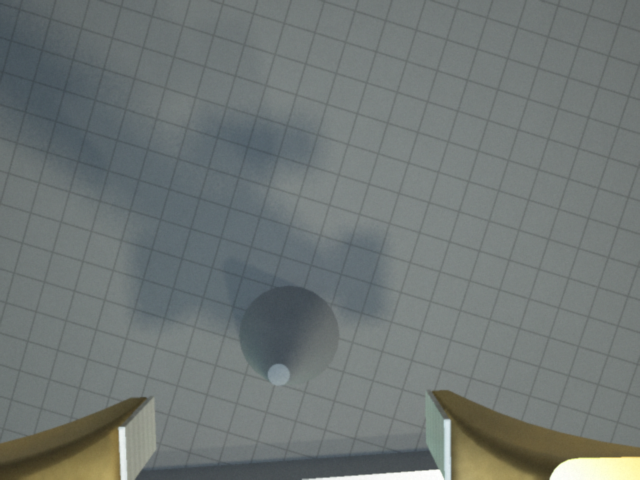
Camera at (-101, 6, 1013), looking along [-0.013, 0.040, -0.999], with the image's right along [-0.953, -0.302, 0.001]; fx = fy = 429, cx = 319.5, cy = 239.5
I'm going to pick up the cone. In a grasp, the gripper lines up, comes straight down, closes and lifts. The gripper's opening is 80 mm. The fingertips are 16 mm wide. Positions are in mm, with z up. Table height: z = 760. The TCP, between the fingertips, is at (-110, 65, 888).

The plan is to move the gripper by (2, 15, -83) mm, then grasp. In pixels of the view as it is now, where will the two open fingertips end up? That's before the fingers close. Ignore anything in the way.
(208, 370) and (371, 367)

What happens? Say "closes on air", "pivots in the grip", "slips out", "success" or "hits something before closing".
success

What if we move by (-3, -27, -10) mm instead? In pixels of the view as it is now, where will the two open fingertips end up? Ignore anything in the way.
(202, 331) and (453, 326)

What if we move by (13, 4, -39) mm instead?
(158, 375) and (364, 370)
